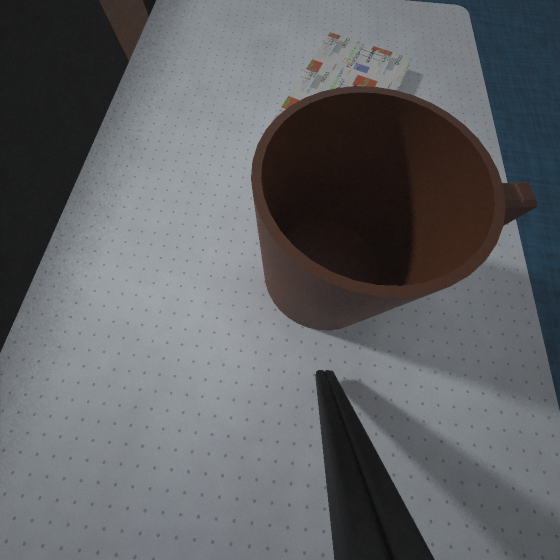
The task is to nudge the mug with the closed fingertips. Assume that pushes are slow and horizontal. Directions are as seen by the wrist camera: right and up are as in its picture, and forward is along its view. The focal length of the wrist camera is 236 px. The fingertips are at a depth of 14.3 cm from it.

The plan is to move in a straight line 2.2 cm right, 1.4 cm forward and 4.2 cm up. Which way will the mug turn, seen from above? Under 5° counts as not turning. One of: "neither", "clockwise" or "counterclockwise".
counterclockwise
